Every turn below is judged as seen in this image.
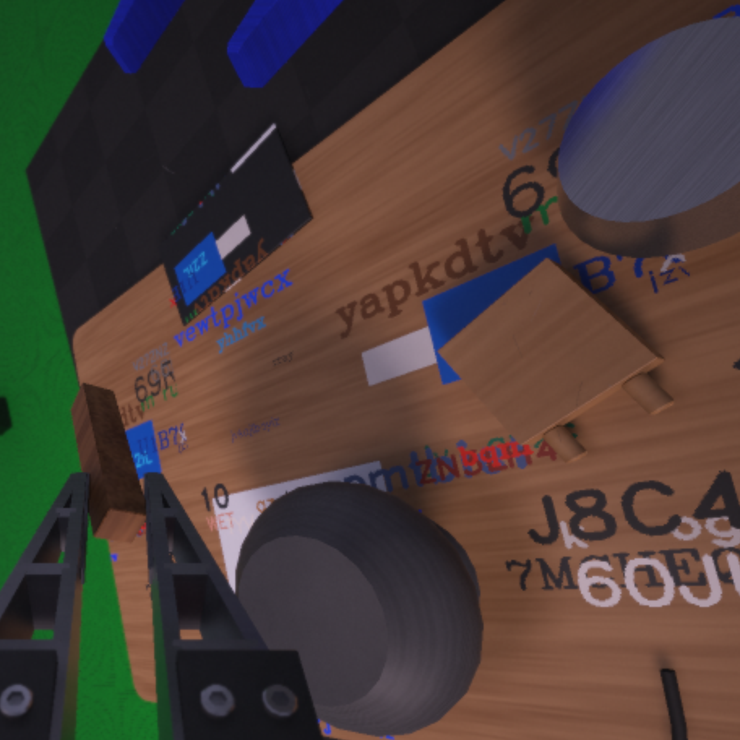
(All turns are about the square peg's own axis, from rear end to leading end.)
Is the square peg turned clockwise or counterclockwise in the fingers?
clockwise
